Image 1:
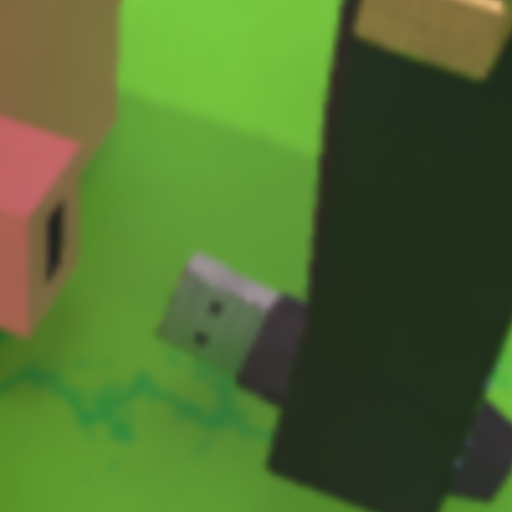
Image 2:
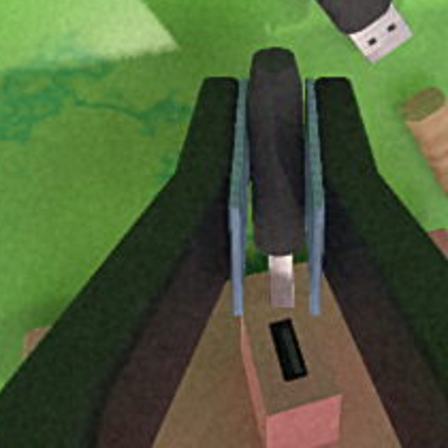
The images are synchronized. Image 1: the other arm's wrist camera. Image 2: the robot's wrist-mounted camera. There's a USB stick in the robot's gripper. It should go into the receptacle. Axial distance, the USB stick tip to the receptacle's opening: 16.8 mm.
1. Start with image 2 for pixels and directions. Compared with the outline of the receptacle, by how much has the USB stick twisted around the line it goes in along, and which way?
Clockwise, 16°.

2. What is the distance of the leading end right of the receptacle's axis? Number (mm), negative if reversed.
-1.4

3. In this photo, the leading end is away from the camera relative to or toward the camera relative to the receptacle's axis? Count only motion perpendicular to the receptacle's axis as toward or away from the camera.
away

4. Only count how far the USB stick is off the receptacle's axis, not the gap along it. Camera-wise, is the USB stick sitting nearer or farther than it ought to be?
farther

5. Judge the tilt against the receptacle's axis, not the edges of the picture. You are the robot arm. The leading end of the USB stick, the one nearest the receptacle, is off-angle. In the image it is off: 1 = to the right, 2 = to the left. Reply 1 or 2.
1

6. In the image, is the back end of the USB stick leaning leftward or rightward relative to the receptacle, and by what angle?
Leftward, 3°

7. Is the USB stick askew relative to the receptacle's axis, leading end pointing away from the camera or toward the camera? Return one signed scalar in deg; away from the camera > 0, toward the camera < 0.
-11

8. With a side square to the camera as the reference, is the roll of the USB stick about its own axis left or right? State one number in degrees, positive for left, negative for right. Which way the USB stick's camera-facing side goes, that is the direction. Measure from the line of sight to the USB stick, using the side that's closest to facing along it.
1
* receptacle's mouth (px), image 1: (54, 242)
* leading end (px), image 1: (174, 294)
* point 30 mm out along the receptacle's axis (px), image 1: (270, 320)
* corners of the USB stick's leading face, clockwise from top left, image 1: (196, 250), (164, 320), (153, 337), (184, 266)
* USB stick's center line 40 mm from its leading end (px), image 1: (451, 439)
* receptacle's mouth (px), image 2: (287, 348)
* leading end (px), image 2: (282, 284)
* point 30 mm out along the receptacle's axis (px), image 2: (289, 246)
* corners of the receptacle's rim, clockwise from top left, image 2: (267, 323), (290, 317), (309, 375), (284, 383)
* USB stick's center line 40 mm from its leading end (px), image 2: (275, 101)
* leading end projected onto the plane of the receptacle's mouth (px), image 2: (281, 338)
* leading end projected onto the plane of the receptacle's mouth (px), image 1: (56, 251)

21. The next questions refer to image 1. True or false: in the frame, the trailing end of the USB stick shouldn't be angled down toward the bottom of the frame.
True
